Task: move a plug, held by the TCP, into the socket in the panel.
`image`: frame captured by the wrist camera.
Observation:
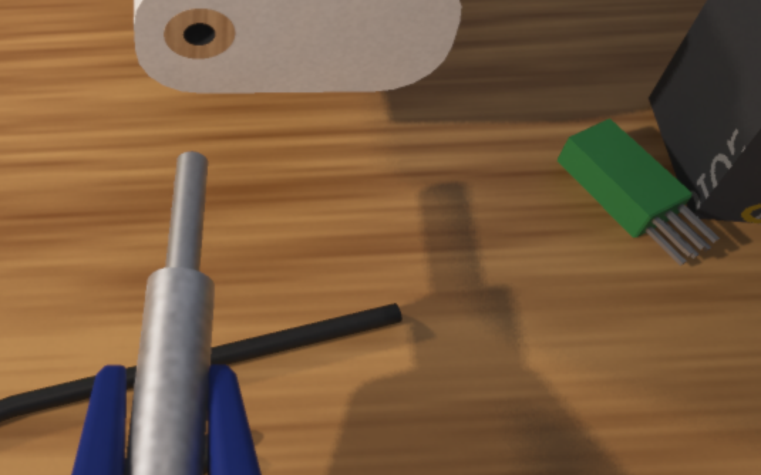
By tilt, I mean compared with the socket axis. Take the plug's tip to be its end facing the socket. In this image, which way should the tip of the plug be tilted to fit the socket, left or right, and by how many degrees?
Left, 5 degrees

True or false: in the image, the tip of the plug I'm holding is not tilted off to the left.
True

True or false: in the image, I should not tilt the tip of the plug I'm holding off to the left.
False

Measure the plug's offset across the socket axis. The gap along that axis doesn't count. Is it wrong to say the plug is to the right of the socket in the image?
Yes

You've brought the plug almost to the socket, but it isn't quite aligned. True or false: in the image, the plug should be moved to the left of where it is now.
False

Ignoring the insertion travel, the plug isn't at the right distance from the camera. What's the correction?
Bring it closer to the camera.
